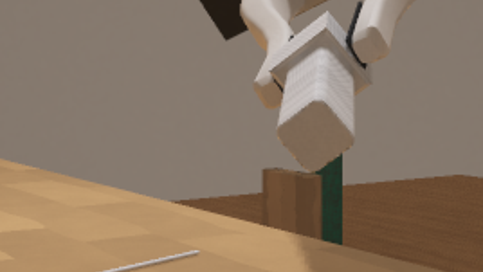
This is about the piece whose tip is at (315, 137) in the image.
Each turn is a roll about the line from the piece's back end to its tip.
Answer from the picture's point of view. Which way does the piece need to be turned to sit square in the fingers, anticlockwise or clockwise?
clockwise
